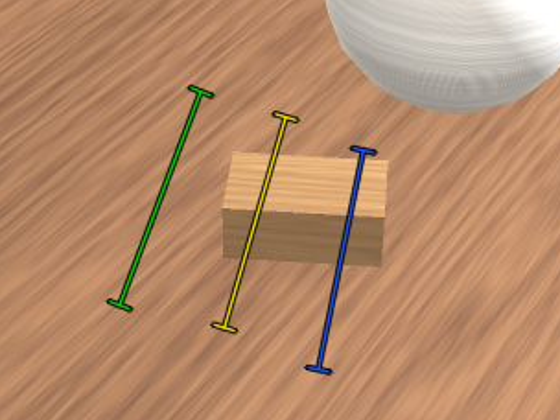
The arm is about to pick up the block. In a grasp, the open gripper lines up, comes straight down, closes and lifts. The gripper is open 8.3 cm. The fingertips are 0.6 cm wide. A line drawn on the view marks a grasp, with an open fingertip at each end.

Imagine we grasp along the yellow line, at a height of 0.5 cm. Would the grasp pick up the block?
Yes
